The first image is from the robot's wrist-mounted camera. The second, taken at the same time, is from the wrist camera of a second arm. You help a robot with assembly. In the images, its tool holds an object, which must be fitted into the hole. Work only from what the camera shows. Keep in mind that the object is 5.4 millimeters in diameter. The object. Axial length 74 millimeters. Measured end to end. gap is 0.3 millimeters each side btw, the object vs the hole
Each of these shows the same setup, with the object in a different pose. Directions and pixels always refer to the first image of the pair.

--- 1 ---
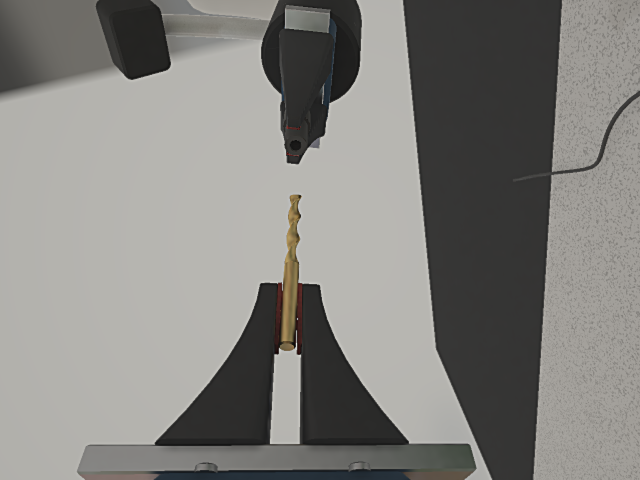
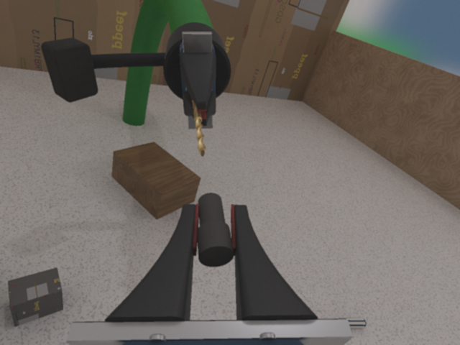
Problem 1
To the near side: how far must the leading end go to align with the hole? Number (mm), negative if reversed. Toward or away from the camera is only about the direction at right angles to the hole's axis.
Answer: -1
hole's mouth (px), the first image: [295, 145]

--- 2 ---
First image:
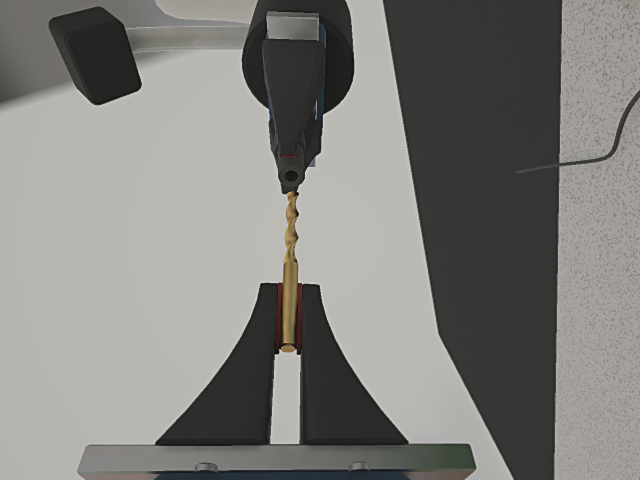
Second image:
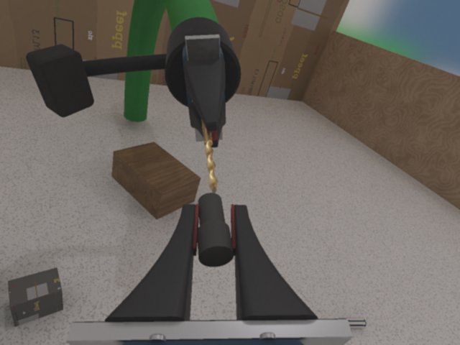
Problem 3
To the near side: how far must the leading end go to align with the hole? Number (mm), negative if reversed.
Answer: 3
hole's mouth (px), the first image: [291, 176]

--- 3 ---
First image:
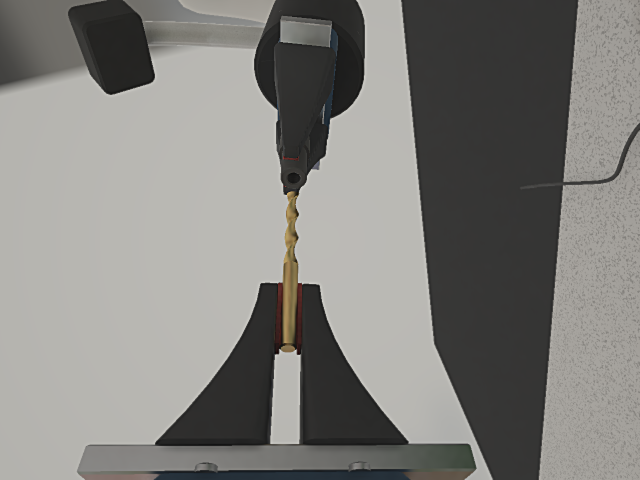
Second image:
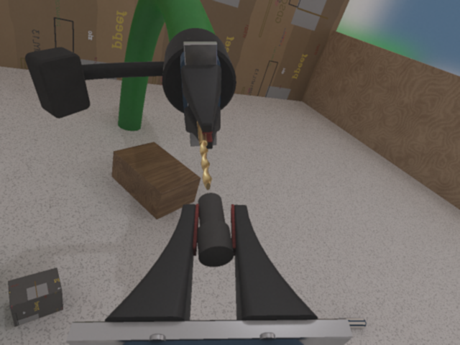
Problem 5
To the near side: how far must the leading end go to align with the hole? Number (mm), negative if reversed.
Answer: 0
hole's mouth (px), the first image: [293, 178]

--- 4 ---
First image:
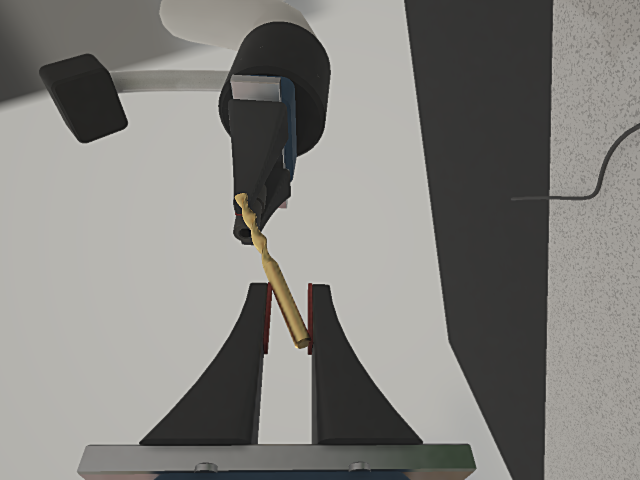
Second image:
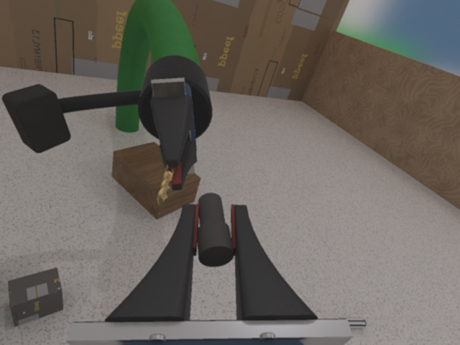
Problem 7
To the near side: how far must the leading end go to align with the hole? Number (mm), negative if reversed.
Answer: -24
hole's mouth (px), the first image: [245, 233]

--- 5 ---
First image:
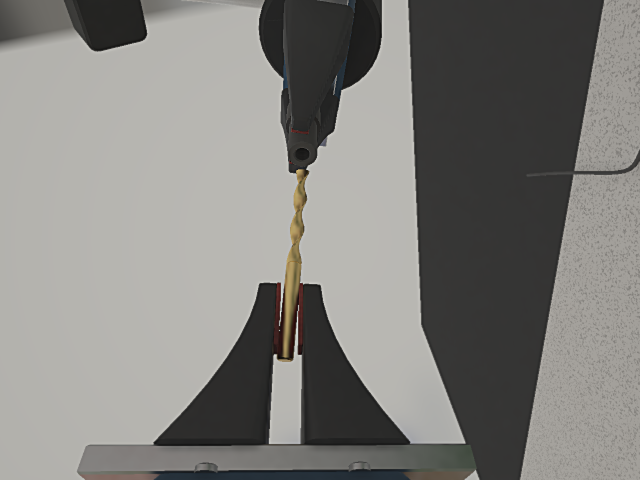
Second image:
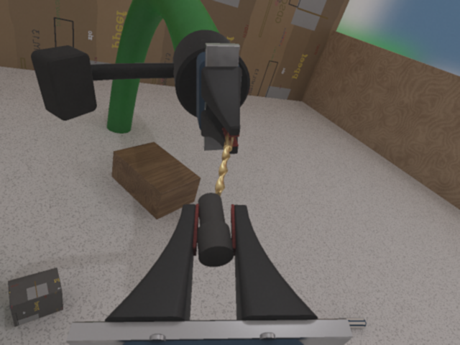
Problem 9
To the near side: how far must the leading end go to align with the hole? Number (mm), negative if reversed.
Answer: 5
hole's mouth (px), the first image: [302, 154]
